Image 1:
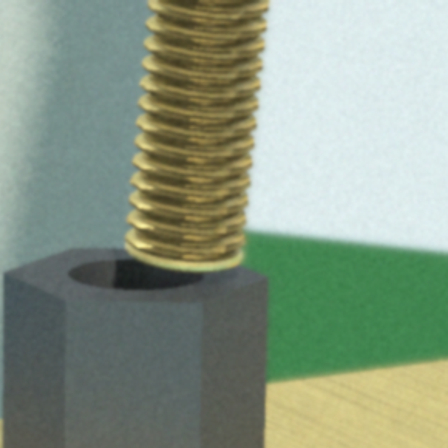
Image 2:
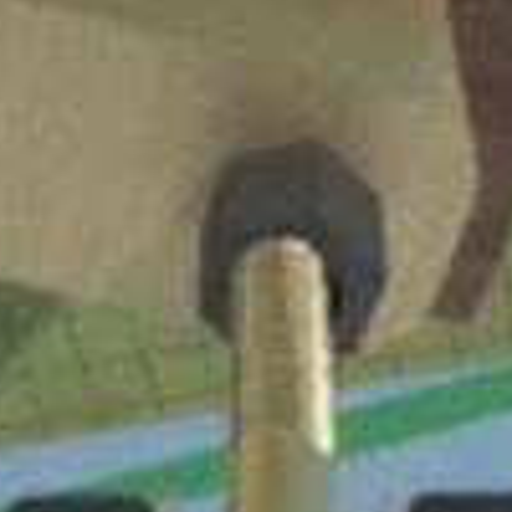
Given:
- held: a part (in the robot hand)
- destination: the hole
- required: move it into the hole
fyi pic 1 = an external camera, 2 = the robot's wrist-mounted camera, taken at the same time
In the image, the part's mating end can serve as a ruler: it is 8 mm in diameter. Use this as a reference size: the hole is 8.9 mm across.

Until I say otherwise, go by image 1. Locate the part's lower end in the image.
(183, 255)
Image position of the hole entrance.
(135, 274)
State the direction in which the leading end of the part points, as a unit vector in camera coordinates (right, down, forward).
[-0.09, 0.92, 0.37]
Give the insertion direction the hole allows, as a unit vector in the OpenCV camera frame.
[-0.01, 0.95, 0.31]
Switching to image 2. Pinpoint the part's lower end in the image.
(280, 278)
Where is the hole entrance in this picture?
(292, 297)
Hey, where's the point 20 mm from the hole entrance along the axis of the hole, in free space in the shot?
(295, 445)
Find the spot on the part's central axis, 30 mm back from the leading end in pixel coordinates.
(280, 480)
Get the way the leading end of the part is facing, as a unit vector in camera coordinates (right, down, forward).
[0.07, -0.49, 0.87]
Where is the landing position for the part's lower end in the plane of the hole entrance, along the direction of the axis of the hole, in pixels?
(279, 266)
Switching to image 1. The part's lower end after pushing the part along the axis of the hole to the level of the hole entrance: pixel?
(183, 280)
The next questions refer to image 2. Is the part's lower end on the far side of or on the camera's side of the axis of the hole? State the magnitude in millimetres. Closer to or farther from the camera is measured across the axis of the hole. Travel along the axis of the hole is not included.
camera's side, 3.2 mm
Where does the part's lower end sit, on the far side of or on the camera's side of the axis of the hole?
camera's side
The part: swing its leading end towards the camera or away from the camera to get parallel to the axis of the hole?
towards
